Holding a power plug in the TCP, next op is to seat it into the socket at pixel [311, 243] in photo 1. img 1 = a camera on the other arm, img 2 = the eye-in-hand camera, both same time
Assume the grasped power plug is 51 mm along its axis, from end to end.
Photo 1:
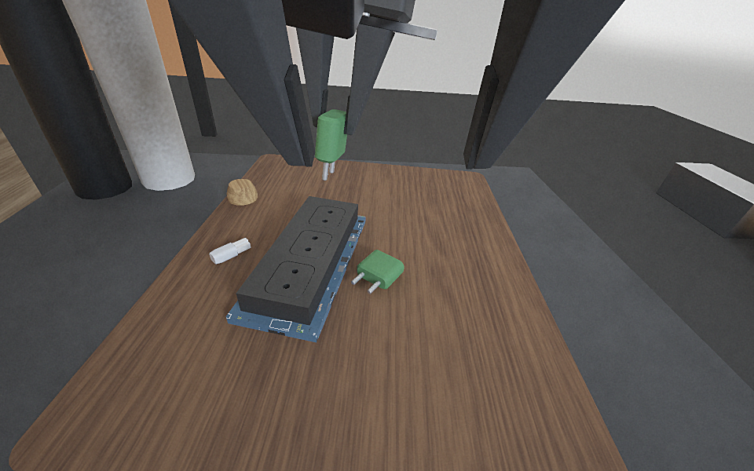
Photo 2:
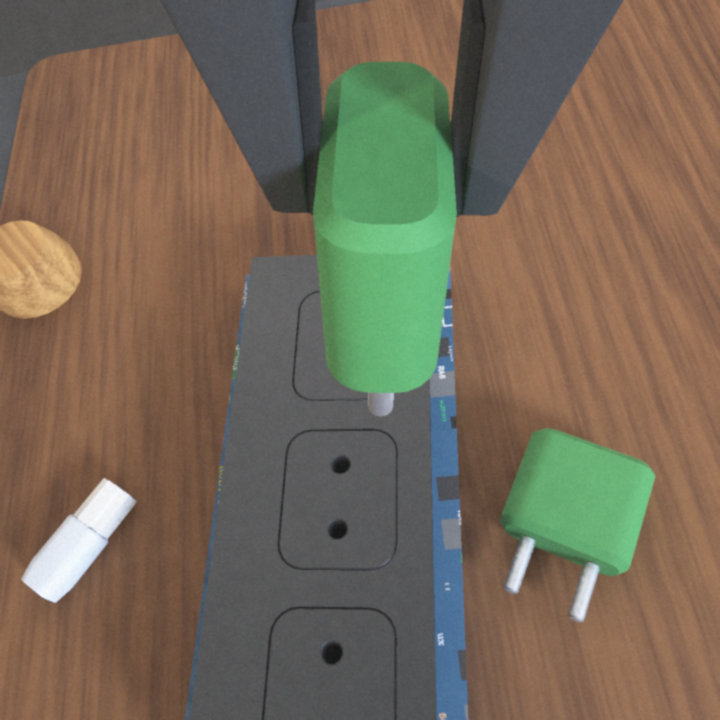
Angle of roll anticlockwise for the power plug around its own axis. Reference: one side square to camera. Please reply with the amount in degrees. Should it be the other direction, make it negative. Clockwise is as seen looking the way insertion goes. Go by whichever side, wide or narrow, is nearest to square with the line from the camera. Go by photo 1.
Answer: -15
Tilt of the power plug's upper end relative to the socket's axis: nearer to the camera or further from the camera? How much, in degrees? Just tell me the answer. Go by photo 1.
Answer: further, 5°
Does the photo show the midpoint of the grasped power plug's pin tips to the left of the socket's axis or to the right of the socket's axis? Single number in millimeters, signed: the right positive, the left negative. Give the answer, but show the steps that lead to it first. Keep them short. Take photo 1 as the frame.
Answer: Tip at (327, 175), socket at (311, 243)
Gap along the axis ≈ 76.1 mm
Pushed straight in, it lands at (329, 246)
Its miss has a component of 17.6 px to the right
Scale that way ≈ 1.04 px/mm
Offset = 17.6 / 1.04 = 16.9 mm
Answer: 16.9
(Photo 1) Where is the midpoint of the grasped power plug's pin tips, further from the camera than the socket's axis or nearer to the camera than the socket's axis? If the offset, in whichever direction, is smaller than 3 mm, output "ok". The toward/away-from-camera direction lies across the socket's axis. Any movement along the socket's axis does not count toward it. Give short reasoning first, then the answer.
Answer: Photo 1: tip at (327, 175), socket at (311, 243)
Photo 2: tip at (381, 364), socket at (339, 496)
Let g be the gap along the axis, d the offset away from photo 1's camera, and s the offset to the right in photo 1
s ≈ 17.0 mm
In photo 1 it looks 55.8 mm out along the axis: 0.79 g + 0.61 d - 0.02 s = 55.8
In photo 2 it looks 19.2 mm out along the axis: 0.34 g + 0.94 d - 0.06 s = 19.2
Solving: g = 75.6 mm, d = -5.8 mm
Answer: nearer
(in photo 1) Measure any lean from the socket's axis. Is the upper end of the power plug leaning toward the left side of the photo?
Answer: No
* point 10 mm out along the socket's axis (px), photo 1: (311, 235)
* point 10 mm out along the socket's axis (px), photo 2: (334, 484)
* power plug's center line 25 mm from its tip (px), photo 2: (383, 271)
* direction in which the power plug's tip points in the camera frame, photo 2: [0.01, 0.59, 0.81]
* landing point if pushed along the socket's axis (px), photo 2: (403, 495)
